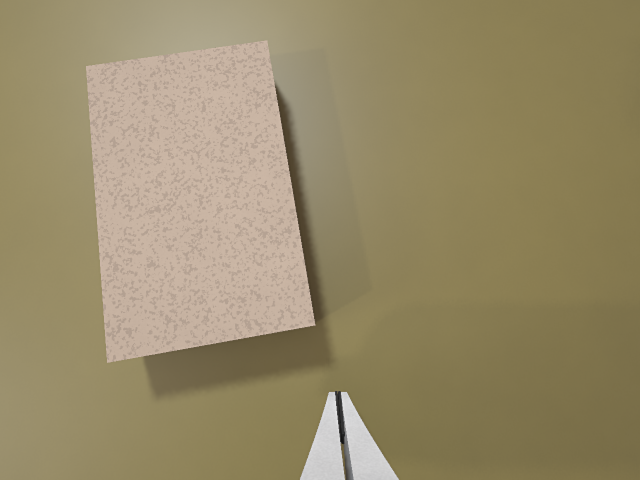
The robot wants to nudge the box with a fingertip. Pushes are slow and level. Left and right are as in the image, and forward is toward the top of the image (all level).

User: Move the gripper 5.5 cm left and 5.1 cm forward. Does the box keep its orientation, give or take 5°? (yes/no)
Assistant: no

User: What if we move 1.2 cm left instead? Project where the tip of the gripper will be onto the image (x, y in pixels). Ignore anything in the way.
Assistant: (308, 396)
